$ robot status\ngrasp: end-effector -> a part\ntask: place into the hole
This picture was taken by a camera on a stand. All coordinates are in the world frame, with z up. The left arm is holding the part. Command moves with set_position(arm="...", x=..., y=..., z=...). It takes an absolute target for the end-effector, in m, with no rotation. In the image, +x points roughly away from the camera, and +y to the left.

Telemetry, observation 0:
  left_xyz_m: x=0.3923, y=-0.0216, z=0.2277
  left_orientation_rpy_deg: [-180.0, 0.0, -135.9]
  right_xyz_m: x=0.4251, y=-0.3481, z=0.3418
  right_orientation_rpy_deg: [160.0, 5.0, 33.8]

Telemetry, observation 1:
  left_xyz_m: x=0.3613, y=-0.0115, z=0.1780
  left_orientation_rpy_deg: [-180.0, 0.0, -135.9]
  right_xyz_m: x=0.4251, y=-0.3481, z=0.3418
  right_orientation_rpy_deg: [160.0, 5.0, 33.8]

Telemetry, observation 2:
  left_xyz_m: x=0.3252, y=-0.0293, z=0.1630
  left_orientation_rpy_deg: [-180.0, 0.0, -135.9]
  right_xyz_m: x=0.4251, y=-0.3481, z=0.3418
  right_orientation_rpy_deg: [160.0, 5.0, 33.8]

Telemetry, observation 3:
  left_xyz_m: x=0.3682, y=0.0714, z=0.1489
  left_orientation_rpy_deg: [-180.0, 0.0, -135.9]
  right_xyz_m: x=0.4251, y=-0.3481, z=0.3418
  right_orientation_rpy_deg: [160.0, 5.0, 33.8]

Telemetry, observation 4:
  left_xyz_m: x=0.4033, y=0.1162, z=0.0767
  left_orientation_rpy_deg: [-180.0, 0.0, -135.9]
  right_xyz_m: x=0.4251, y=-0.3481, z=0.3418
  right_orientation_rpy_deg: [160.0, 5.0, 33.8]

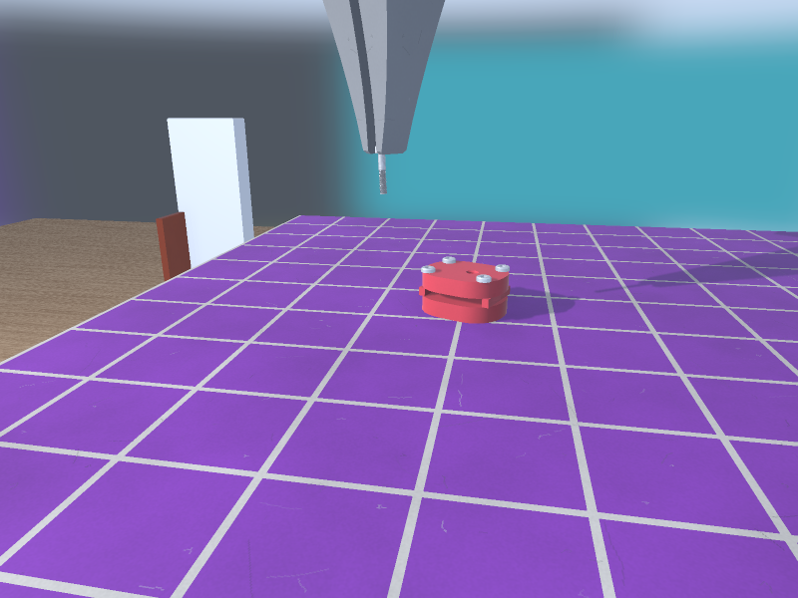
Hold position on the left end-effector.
set_position(arm="left", x=0.4033, y=0.1162, z=0.0767)
